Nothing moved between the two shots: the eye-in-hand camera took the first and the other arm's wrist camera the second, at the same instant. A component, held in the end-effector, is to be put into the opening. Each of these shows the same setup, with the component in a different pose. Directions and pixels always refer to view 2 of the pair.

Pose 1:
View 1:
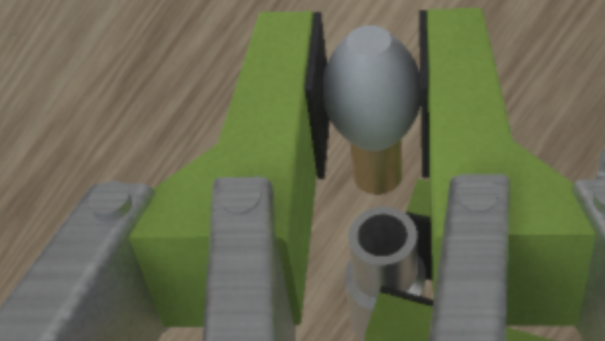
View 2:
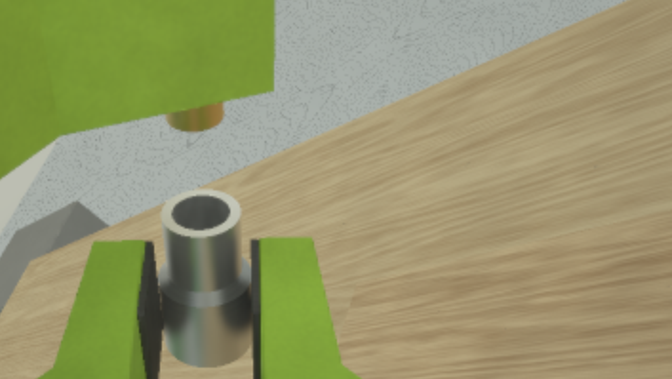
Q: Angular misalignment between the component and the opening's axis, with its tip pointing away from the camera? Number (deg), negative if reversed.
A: 0
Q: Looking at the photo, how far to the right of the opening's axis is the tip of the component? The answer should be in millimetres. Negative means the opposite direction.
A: 0
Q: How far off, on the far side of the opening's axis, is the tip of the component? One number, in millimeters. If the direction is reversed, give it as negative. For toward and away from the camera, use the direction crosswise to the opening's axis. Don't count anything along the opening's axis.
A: 0
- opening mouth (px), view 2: (200, 212)

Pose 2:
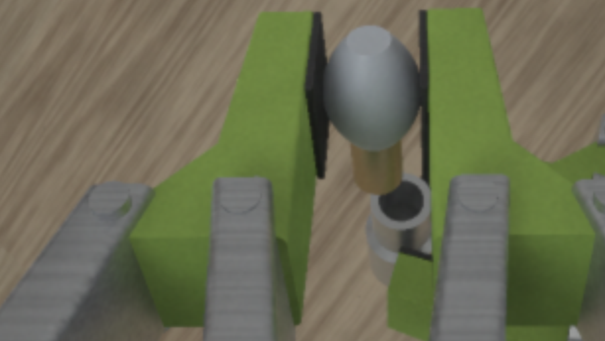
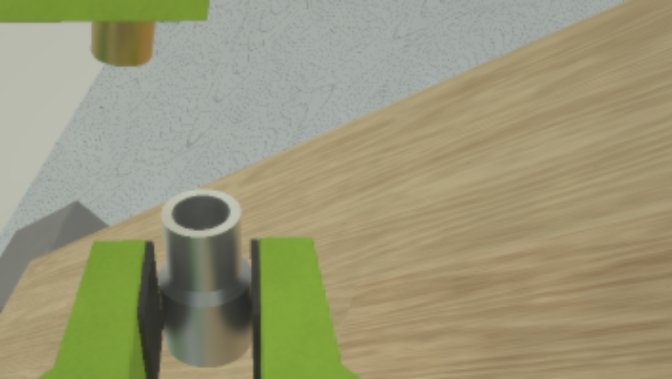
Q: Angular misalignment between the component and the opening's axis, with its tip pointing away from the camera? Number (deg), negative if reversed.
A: -2
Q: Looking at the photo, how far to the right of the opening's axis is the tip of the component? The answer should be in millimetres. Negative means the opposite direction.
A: -9
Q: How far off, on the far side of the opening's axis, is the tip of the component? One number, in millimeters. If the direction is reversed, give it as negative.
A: +2
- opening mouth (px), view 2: (200, 212)

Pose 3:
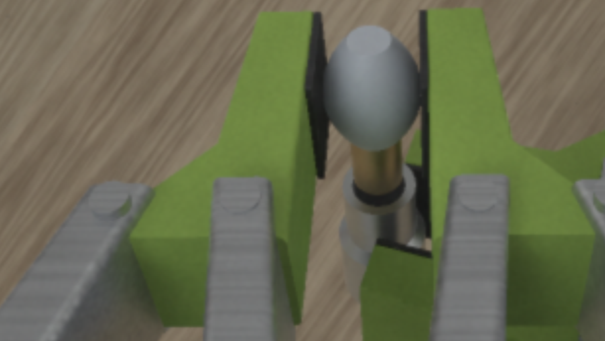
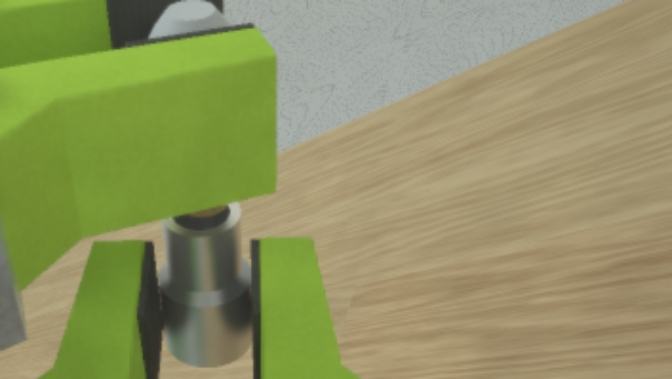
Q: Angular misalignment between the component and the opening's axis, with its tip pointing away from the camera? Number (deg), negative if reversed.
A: 0
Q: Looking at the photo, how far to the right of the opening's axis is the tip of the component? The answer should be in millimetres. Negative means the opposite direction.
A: 0
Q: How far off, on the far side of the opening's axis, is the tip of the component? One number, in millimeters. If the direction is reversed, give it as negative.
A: 0
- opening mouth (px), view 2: (200, 212)
